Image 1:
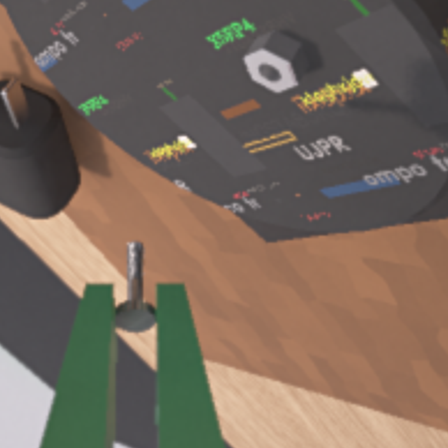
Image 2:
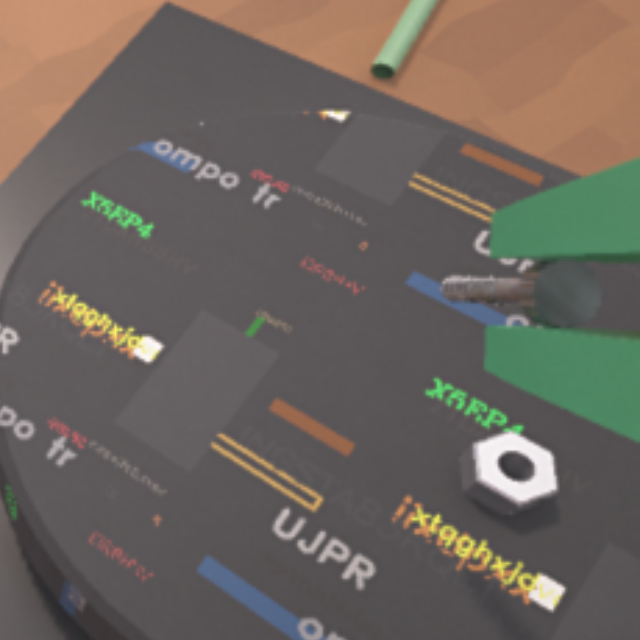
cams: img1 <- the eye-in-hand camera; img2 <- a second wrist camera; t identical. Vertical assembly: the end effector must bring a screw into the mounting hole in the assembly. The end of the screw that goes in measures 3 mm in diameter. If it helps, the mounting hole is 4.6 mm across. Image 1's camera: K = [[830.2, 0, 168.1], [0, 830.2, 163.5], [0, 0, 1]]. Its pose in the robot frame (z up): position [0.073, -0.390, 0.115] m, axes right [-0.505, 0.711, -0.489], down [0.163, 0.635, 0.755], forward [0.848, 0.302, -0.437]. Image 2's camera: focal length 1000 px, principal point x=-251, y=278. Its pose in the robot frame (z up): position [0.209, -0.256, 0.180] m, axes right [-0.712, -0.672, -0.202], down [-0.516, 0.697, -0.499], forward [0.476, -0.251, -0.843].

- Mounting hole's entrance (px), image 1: x=269, y=72
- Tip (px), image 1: x=135, y=245
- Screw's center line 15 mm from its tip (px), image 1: x=135, y=315
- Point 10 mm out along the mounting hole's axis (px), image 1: x=244, y=113
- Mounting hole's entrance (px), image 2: x=516, y=466
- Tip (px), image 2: x=452, y=289
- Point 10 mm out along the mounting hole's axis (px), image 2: x=551, y=439
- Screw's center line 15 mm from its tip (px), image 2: x=557, y=293
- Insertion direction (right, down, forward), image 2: [0.20, 0.50, 0.84]
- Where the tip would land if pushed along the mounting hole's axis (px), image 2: x=361, y=403
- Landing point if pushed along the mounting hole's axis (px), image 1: x=222, y=109

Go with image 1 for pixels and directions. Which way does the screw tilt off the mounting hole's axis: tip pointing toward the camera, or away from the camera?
Away

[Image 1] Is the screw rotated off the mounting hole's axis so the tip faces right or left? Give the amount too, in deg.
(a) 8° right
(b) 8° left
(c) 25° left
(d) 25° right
c

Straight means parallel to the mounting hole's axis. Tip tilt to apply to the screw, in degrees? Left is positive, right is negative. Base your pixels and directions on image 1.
-25°

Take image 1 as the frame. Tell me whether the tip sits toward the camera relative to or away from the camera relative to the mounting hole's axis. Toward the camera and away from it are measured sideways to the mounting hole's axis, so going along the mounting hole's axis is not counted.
Away

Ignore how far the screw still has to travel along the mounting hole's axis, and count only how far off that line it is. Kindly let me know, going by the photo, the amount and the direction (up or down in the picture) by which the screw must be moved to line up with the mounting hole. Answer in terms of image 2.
Down, 10.8 mm

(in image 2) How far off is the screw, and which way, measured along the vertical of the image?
10.8 mm toward the top

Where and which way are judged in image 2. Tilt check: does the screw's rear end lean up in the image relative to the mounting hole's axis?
No

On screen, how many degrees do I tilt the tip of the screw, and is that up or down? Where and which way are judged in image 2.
31°, down
